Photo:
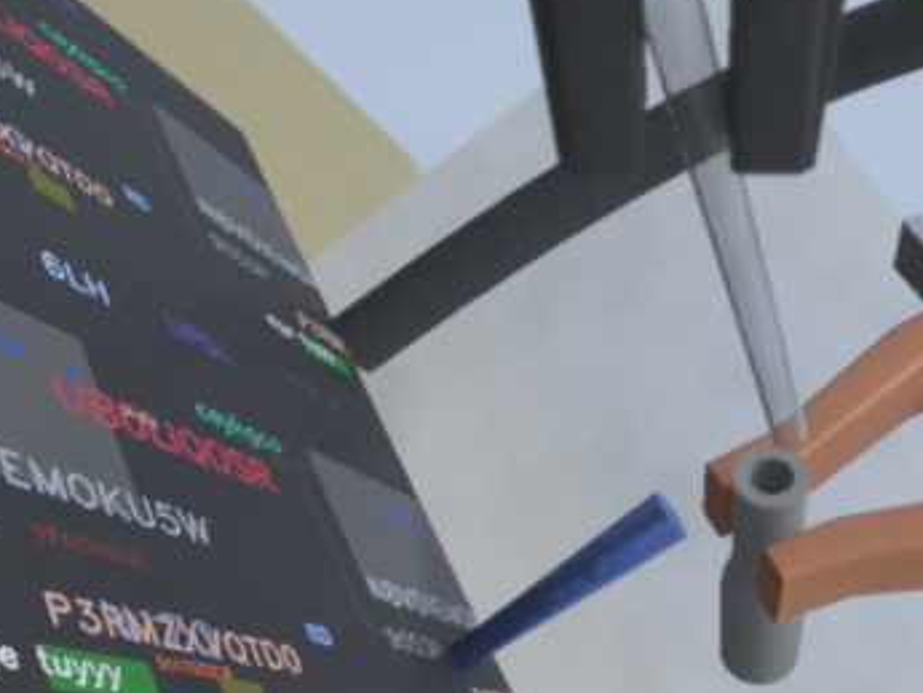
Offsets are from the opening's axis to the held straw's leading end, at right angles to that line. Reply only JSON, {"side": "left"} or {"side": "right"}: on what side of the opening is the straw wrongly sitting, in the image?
{"side": "right"}
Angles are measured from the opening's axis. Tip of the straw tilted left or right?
Right
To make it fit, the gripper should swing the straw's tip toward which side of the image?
Left
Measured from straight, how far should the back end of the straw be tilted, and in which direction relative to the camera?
17°, away from the camera
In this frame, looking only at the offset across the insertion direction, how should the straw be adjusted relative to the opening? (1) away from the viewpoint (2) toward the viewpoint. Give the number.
1
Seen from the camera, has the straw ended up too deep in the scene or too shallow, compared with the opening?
Too shallow
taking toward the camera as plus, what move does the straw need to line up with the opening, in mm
-3.8 mm
